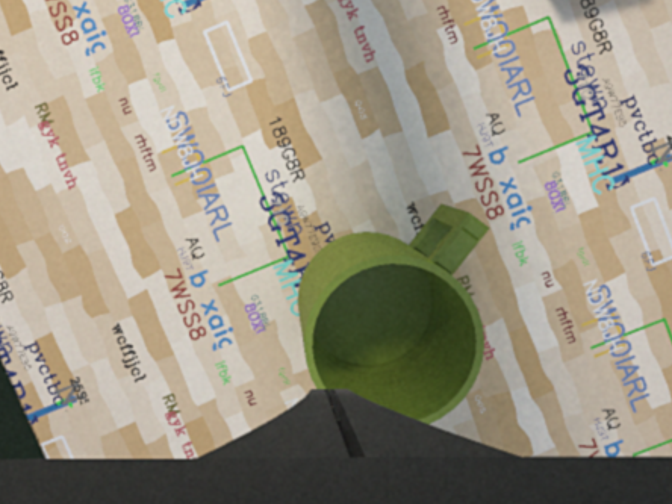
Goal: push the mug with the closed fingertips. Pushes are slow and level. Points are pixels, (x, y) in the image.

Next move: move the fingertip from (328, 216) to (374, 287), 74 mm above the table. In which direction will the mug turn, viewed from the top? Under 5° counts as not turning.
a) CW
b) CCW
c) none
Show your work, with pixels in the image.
In the image, it goes mostly down.
The center of mass is at (383, 307). Projected to the push's height, it's at (398, 327).
The push's line passes through the center of mass.
Pushing down, through the center of mass, slides it with almost no turn.
Answer: c
